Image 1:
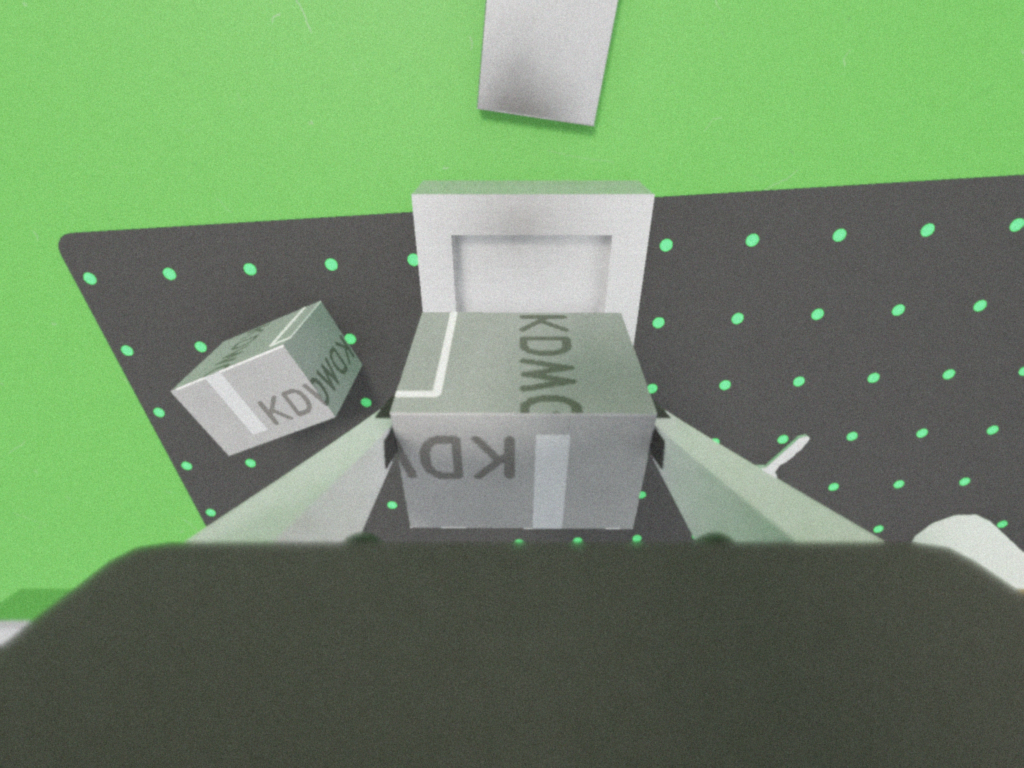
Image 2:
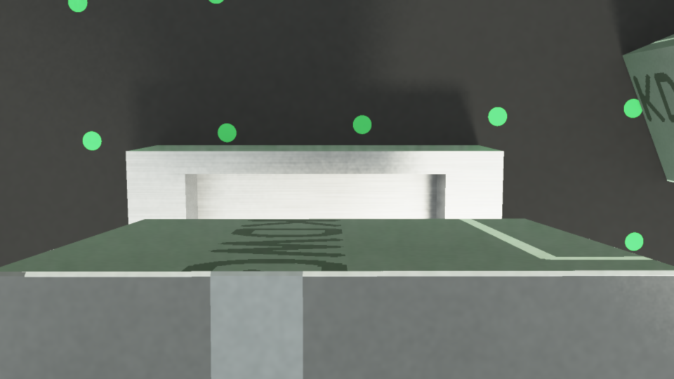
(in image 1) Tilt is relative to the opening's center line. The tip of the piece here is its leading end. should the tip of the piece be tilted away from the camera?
yes
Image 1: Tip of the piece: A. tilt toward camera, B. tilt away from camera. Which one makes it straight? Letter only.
B
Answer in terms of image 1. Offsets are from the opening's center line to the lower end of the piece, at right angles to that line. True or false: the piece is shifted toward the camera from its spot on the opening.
False
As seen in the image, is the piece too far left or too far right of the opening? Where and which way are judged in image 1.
Too far left
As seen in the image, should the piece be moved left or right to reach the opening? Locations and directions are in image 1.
Right
